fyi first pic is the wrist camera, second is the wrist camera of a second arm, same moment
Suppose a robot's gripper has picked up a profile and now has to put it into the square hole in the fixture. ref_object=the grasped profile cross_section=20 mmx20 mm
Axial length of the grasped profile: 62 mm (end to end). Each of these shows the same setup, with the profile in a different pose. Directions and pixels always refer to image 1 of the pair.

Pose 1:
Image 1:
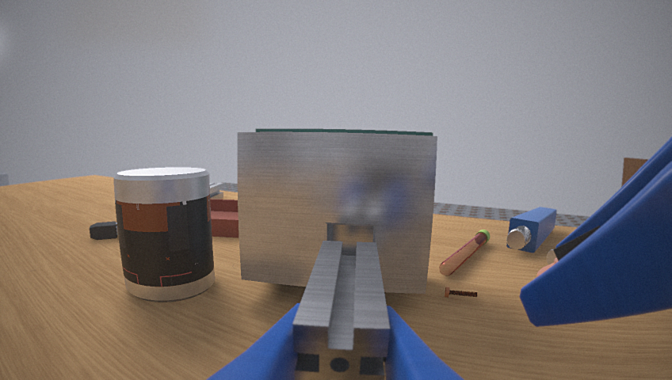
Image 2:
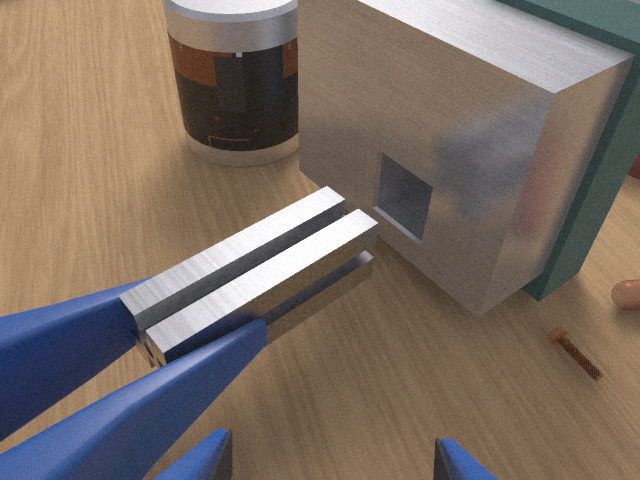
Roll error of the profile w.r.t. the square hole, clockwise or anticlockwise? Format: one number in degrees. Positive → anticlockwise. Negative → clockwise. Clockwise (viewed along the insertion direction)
0.0

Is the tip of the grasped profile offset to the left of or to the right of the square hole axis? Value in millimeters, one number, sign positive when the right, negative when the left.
1.9

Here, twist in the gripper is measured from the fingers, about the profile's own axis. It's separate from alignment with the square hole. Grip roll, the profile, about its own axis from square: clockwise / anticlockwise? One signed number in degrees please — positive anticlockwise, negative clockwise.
0.0
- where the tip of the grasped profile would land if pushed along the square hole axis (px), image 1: (353,249)

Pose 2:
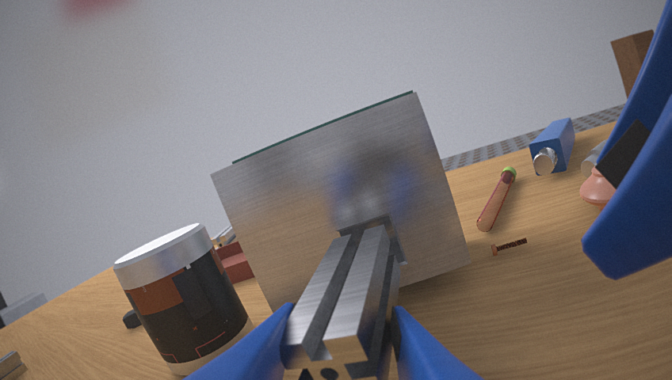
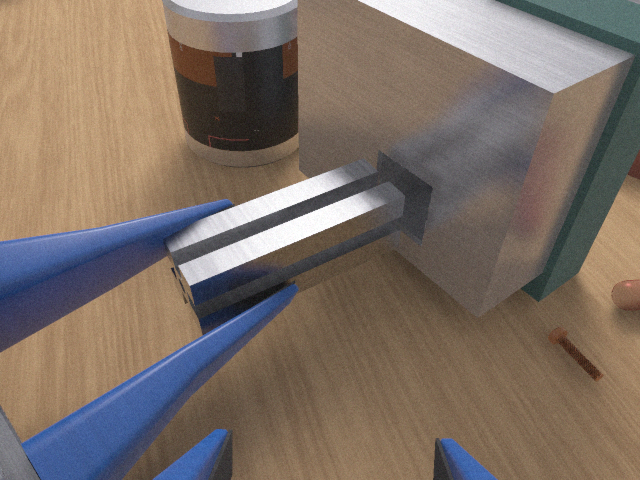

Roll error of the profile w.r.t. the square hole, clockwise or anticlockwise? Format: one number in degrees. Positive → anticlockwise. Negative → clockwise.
-0.2

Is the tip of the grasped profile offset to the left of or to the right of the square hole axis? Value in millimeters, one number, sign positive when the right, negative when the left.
-1.7

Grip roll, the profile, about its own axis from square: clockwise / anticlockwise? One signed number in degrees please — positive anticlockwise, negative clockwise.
22.9
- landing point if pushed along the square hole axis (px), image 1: (367,249)
